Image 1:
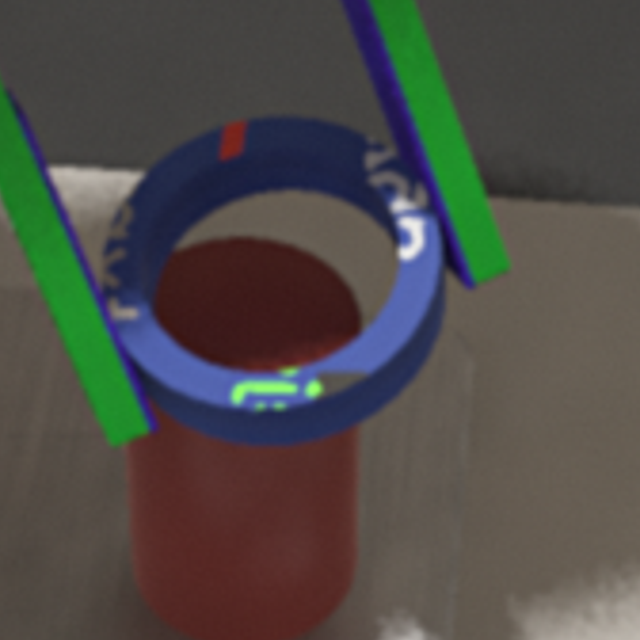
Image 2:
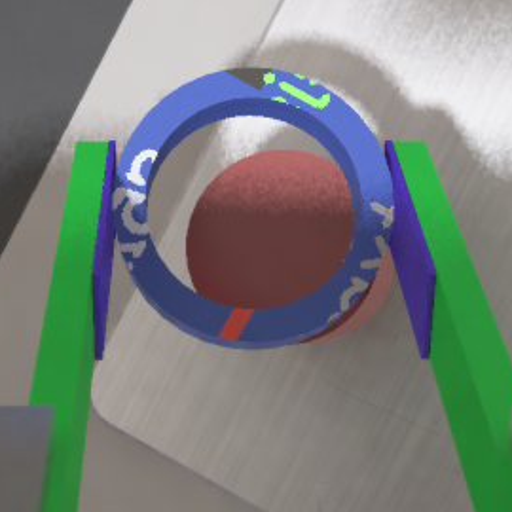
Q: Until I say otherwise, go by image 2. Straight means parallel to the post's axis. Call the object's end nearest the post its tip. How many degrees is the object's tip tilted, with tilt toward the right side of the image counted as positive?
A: -11°

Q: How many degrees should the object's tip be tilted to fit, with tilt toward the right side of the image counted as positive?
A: 11°

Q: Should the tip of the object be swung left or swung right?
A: It should be swung right.

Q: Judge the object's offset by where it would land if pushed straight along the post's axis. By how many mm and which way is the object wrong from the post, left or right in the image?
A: 3 mm left

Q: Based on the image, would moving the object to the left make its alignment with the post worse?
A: Yes

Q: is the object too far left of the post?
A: yes

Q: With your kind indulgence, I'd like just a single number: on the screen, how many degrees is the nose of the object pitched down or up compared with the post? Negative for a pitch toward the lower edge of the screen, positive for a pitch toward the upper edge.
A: -8°

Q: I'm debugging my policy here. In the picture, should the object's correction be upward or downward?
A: Downward
